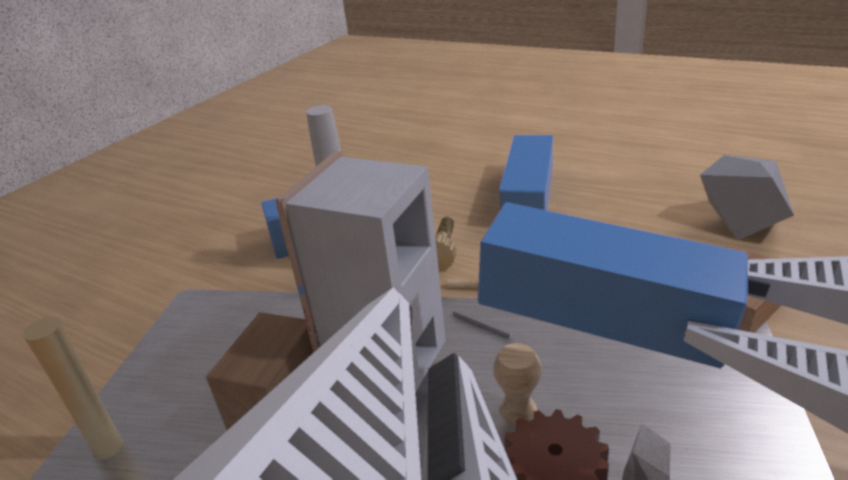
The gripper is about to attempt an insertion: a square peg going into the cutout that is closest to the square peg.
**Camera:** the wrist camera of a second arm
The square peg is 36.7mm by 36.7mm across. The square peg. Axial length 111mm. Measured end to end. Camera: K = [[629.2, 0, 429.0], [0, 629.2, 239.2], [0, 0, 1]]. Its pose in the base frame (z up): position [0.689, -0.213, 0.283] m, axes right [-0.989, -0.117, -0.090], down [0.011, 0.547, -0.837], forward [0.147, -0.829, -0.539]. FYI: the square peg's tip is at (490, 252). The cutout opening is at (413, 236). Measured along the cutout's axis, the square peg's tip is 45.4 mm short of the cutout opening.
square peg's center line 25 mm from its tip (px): (540, 264)
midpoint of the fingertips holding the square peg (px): (690, 298)
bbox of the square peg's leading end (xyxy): [477, 204, 503, 300]
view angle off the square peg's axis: 76.6 deg
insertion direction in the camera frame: [-0.91, -0.15, 0.38]
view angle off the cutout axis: 66.1 deg
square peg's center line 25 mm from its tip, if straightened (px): (540, 260)
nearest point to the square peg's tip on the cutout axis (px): (495, 249)
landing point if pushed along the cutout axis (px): (406, 238)

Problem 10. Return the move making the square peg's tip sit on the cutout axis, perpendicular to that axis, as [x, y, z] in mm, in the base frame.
[-2.1, -6.9, -3.4]

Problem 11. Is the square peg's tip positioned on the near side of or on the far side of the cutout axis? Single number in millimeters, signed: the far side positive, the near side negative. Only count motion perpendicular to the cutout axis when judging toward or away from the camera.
-8

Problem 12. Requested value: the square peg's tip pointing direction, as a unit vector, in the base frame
[0.95, -0.28, 0.09]

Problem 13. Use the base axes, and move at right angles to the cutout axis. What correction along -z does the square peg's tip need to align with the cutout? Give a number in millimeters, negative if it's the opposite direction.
3

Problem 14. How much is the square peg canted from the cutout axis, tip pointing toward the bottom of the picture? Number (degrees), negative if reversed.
-4.0

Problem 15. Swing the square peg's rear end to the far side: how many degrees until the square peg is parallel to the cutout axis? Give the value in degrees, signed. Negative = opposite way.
-3.2
